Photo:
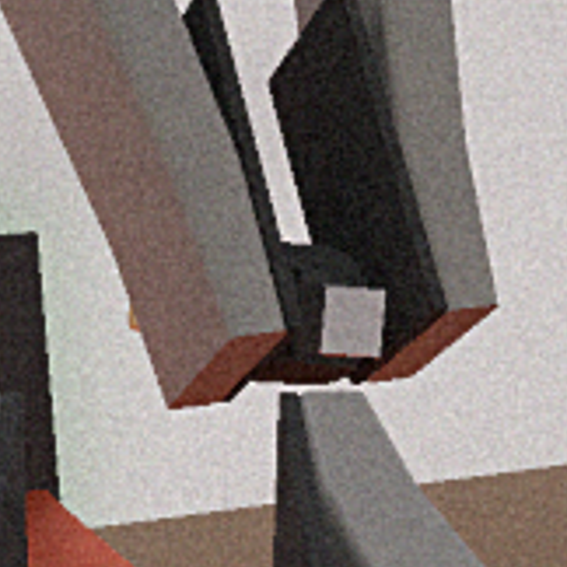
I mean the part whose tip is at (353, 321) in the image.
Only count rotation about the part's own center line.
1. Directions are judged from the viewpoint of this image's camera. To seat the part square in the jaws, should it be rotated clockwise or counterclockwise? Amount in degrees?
10° counterclockwise
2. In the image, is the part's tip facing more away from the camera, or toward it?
toward
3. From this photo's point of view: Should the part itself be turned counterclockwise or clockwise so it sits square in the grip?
counterclockwise
